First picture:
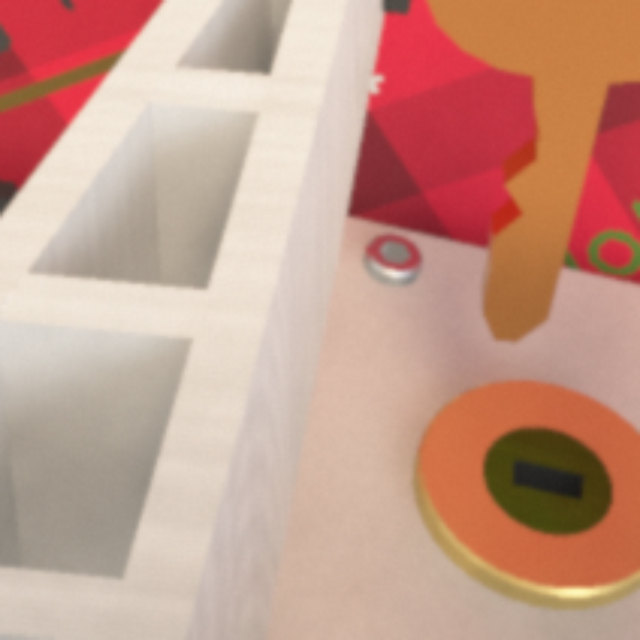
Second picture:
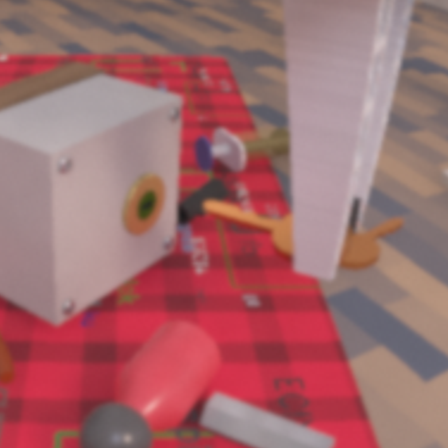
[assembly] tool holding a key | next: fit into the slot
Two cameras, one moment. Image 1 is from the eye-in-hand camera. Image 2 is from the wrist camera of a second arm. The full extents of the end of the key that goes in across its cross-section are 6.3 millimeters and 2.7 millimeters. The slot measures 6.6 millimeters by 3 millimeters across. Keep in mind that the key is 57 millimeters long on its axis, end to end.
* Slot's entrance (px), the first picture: (548, 480)
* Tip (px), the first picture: (504, 329)
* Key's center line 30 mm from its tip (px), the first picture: (567, 66)
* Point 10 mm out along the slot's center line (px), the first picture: (574, 405)
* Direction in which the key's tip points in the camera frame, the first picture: [-0.15, 0.83, 0.53]
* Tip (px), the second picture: (205, 205)
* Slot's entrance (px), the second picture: (146, 205)
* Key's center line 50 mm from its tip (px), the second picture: (329, 243)
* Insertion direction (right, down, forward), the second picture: [-0.77, -0.32, 0.56]
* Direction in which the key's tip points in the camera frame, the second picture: [-0.80, -0.27, 0.53]
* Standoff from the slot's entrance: 20.5 mm
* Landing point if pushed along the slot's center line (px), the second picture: (160, 189)
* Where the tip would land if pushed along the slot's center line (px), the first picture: (453, 489)

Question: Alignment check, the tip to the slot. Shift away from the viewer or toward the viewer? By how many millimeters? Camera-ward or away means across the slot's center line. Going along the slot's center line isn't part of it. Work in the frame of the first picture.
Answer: Away, 5.0 mm

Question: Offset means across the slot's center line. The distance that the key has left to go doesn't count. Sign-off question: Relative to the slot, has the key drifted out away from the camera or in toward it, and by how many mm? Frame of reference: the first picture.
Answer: In toward the camera, 5.0 mm

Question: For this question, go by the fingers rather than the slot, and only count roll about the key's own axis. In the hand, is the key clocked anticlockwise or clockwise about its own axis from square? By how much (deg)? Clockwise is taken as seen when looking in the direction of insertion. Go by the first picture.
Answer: Anticlockwise, 9 degrees

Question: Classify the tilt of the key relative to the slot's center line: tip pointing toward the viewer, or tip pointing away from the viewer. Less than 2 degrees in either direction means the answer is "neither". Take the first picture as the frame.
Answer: Away

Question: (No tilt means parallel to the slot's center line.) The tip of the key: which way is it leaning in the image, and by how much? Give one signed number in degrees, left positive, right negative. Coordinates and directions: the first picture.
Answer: -3°

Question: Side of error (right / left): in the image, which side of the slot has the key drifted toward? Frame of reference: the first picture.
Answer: Left

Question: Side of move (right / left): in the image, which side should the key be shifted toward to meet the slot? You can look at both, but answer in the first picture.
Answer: Right

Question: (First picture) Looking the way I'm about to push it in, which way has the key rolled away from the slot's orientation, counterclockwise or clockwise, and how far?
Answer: Counterclockwise, 9°.

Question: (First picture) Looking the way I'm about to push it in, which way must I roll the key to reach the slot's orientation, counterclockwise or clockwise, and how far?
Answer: Clockwise, 9°.

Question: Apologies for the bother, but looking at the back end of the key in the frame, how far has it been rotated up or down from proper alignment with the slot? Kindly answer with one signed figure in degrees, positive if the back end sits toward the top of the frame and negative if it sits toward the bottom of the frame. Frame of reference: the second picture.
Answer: +4°

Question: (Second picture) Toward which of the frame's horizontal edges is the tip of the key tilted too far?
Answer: Toward the bottom edge
